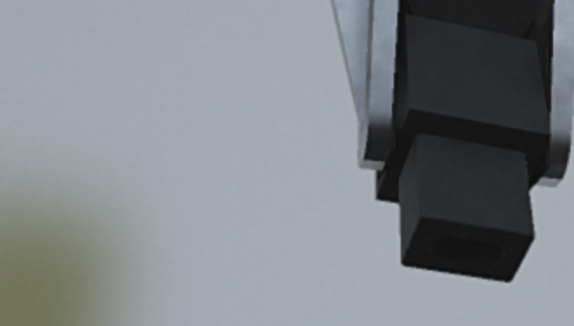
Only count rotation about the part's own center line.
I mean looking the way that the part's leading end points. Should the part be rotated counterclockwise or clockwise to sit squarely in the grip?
Clockwise

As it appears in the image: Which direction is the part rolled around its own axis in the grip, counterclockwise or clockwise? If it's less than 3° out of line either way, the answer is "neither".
Clockwise

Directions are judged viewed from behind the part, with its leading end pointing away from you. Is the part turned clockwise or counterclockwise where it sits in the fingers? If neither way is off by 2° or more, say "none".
Counterclockwise

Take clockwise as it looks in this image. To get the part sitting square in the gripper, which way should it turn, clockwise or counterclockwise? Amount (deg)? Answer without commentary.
Counterclockwise, 6°
